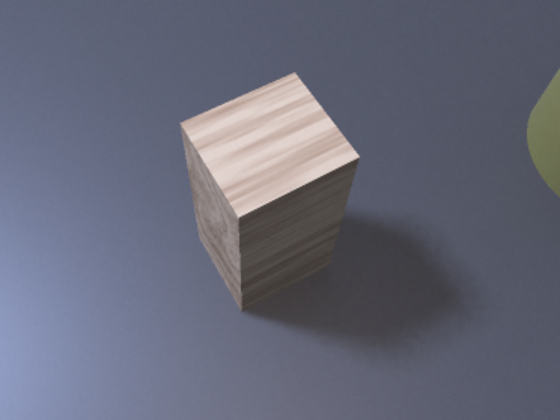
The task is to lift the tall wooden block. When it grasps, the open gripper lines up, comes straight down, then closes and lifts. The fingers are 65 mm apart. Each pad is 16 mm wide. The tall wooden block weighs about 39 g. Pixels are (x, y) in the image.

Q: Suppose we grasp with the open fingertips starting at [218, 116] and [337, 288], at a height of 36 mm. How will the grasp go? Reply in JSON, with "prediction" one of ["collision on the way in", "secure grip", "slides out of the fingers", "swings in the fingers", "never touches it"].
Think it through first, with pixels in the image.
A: Way in: clear.
The fingers overlap it by 31 mm from their tips.
Width at the pads: 29 mm
Once gripped, the pads press on it head-on.
Weight: about 39 g
Center of mass: [265, 204], 2 mm horizontally from the middle of where it's gripped
The pads can hold that.
Answer: {"prediction": "secure grip"}
